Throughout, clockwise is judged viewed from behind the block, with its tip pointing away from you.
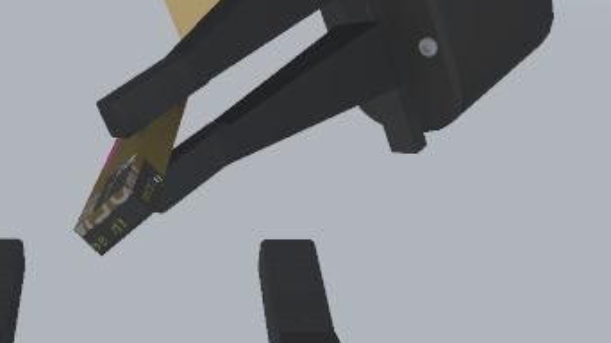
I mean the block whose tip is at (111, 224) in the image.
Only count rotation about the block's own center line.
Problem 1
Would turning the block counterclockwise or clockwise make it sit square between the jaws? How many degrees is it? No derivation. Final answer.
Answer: 21° counterclockwise
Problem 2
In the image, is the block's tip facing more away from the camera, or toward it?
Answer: toward
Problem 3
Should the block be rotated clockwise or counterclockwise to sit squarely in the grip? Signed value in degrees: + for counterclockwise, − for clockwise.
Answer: 21
